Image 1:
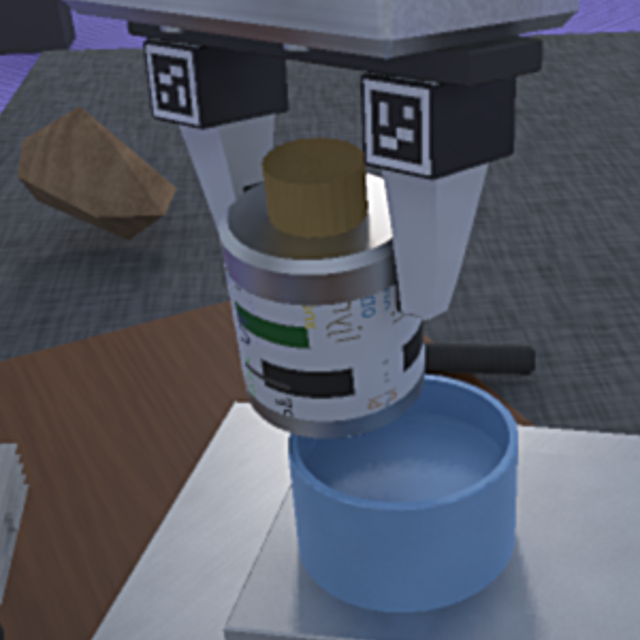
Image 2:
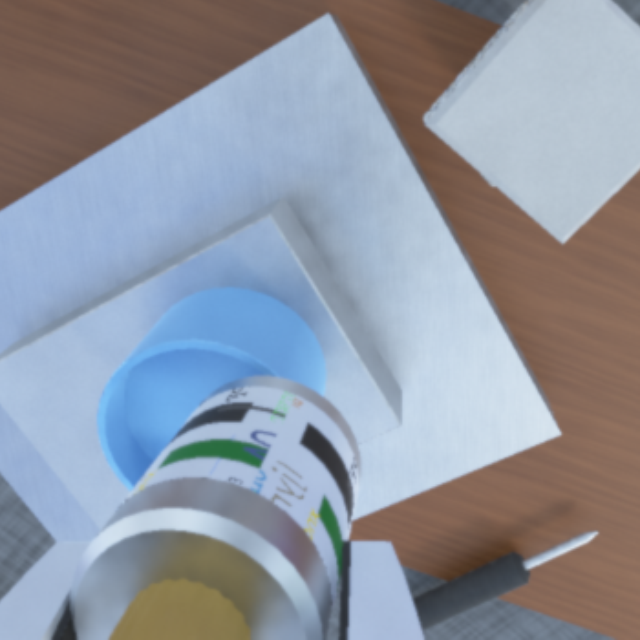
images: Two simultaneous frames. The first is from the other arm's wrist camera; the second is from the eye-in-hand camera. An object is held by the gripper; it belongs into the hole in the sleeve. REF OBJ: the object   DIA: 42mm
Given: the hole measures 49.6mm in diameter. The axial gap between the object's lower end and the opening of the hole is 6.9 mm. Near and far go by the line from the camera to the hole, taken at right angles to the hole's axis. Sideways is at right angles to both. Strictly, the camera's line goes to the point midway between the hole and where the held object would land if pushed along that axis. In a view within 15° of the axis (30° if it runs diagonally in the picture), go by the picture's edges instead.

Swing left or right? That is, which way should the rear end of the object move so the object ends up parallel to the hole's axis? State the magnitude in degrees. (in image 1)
Right, 1 degree
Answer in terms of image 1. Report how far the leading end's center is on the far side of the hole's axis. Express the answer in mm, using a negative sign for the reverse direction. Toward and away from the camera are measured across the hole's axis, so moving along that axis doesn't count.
12
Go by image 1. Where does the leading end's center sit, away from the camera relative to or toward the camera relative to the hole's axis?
Away
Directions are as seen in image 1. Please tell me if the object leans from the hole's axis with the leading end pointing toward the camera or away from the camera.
Away
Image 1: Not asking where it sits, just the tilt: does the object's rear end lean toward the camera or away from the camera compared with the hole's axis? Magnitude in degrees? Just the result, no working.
Toward, 6 degrees
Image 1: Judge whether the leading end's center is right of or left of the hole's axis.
Left
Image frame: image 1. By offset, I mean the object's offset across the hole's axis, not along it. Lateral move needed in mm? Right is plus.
15 mm
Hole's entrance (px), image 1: x=404, y=434
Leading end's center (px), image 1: x=337, y=385
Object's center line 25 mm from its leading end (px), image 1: x=328, y=298
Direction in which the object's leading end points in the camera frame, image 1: [-0.01, 0.79, 0.62]
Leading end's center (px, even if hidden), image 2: x=273, y=455
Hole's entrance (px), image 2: x=202, y=438
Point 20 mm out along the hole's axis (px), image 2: x=171, y=499
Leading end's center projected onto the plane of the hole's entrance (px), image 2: x=279, y=436
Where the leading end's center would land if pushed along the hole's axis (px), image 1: x=338, y=409
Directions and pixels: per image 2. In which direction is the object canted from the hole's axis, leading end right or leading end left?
Right
